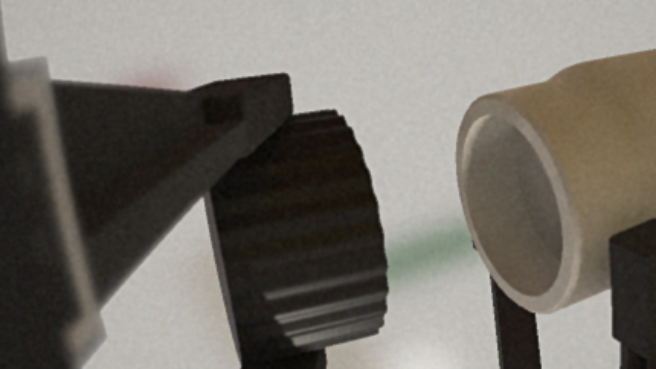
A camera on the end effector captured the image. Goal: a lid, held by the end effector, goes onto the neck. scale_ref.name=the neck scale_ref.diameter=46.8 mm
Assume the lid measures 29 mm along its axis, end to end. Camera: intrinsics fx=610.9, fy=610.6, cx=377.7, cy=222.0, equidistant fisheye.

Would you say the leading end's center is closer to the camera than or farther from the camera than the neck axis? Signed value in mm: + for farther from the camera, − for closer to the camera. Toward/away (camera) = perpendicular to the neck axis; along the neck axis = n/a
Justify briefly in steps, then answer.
Leading end at (346, 223), neck at (507, 207)
Gap along the axis ≈ 28.2 mm
Pushed straight on, it lands at (459, 190)
Its miss has a component of 40.7 px farther from the camera
Scale that way ≈ 1.94 px/mm
Offset = 40.7 / 1.94 = 21.0 mm
Final answer: 21.0

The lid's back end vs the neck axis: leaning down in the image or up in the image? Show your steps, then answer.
Leading end at (346, 223)
20 mm back along its center line: (258, 240)
If it were straight, that would be at (260, 248)
The difference has a component of 8.2 px up in the image
At about 4.64 px/mm, that's 8.2 / 4.64 = 1.8 mm
Its back end leans asin(1.8 / 20) = 5° that way, so its leading end points down in the image
Final answer: Up

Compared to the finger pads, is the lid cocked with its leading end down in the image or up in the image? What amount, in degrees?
0°

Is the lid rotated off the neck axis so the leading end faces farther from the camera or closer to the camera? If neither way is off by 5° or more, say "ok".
ok

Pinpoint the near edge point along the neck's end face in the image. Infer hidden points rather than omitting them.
(565, 193)

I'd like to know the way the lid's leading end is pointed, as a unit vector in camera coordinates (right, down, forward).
[0.94, -0.19, 0.30]

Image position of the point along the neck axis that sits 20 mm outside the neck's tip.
(418, 235)

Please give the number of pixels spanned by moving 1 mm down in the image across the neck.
4.9
